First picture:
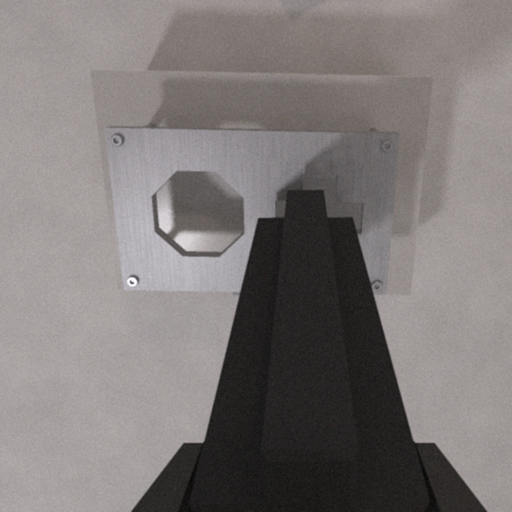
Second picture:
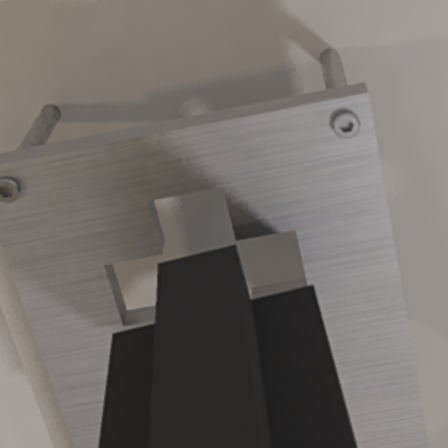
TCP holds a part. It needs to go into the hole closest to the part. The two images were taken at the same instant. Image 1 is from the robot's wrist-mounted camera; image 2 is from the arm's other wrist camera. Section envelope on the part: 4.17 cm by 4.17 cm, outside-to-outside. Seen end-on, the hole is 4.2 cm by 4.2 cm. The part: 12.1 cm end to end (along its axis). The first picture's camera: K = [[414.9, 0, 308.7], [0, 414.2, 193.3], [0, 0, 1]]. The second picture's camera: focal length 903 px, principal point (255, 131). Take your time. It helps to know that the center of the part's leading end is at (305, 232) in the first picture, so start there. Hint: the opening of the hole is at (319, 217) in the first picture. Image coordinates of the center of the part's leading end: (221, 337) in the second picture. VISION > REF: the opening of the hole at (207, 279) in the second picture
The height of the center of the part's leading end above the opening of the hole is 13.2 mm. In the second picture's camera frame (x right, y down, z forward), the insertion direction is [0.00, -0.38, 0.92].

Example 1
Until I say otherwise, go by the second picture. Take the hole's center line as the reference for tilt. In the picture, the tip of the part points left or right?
left
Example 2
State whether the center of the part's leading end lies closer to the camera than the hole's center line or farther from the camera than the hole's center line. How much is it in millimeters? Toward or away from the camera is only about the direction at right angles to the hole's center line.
farther, 5.4 mm
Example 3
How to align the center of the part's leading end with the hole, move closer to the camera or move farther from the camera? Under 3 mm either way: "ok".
closer
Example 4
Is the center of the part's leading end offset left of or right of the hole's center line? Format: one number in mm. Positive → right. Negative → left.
4.0
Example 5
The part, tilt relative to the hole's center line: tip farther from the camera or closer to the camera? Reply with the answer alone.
farther
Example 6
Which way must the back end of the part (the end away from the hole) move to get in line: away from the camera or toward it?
Away from the camera
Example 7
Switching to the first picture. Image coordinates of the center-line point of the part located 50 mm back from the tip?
(306, 298)
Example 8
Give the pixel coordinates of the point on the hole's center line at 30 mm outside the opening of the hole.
(320, 242)
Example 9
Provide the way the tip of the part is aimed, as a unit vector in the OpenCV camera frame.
[-0.01, -0.36, 0.93]
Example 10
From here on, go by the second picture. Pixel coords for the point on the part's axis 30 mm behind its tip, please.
(229, 435)
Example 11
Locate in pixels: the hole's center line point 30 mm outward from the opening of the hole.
(199, 365)
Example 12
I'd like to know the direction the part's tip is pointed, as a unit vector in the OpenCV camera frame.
[-0.08, -0.35, 0.93]
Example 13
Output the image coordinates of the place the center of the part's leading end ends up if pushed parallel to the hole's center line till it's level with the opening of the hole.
(224, 301)
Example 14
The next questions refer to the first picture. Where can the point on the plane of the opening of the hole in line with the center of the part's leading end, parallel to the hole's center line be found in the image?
(305, 221)
